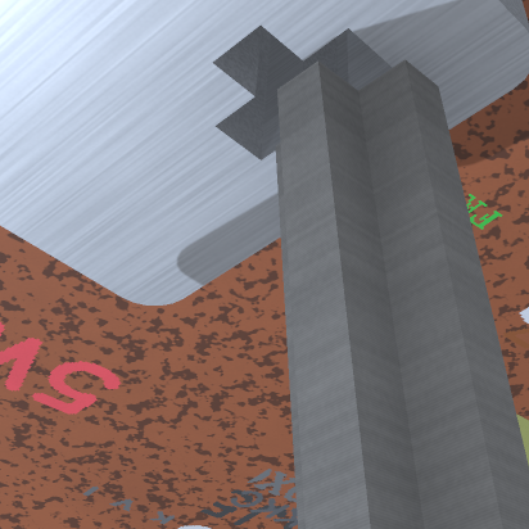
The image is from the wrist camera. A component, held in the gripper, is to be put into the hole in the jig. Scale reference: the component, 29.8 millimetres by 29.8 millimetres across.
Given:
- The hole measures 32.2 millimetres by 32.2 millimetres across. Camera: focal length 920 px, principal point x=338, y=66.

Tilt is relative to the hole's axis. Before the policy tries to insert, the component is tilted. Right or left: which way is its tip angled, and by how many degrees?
Left, 5 degrees
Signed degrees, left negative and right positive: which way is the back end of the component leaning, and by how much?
+5°
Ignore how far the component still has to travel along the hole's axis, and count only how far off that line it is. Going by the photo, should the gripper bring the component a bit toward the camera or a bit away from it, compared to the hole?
A bit toward the camera, 2.4 mm.
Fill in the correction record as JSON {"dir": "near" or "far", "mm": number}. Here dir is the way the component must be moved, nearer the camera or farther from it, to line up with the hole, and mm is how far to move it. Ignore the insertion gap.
{"dir": "near", "mm": 2.4}
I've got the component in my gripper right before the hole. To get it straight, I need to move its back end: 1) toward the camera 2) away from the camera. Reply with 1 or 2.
1
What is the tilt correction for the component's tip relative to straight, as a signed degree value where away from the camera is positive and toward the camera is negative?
+6°
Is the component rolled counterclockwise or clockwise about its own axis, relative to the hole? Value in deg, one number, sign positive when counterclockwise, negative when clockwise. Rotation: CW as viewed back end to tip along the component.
-1
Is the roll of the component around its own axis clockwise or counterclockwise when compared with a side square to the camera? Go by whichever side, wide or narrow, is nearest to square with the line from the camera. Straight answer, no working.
Counterclockwise
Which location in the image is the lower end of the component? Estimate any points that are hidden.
x=355, y=116
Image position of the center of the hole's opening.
x=302, y=98
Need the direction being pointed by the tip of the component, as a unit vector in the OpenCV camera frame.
[-0.09, -0.70, 0.71]
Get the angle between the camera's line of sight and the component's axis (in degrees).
48 deg
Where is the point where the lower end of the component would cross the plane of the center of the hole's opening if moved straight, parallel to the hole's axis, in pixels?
x=354, y=108
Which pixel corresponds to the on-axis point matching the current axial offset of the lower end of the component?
x=301, y=106
